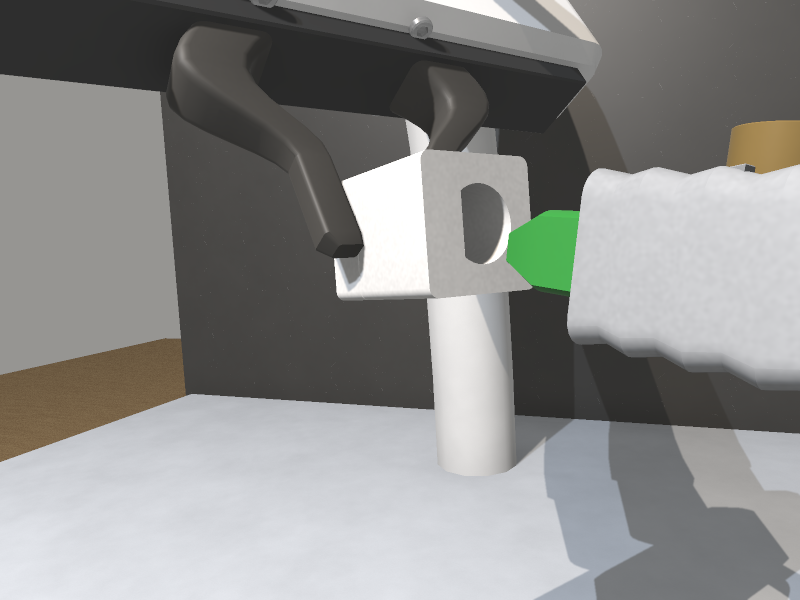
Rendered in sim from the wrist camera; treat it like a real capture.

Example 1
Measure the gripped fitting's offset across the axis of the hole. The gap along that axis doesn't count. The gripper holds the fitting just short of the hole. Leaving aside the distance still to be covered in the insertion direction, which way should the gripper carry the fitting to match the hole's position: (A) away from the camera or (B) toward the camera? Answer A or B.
B

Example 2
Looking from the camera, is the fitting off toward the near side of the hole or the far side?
Far side
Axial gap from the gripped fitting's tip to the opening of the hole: 3 mm
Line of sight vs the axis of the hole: 42°

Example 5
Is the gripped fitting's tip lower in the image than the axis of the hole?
Yes

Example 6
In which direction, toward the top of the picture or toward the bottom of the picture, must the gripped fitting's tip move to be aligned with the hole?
Up

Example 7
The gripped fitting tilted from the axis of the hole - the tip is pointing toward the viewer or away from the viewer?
Toward

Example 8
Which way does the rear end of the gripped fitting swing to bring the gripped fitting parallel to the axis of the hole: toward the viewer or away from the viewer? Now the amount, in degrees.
3° toward
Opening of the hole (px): x=481, y=223
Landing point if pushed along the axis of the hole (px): x=498, y=249
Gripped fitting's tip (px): x=513, y=247

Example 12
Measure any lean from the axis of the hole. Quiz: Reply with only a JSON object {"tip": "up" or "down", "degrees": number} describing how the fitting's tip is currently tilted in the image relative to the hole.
{"tip": "up", "degrees": 10}

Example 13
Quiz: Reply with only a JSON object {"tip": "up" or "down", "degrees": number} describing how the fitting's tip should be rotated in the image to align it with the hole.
{"tip": "down", "degrees": 10}

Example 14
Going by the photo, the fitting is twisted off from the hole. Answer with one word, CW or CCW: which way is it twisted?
CW

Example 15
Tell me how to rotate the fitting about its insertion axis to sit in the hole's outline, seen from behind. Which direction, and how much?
Counterclockwise, 4 degrees
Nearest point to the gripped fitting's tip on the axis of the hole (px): x=496, y=221
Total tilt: 10°
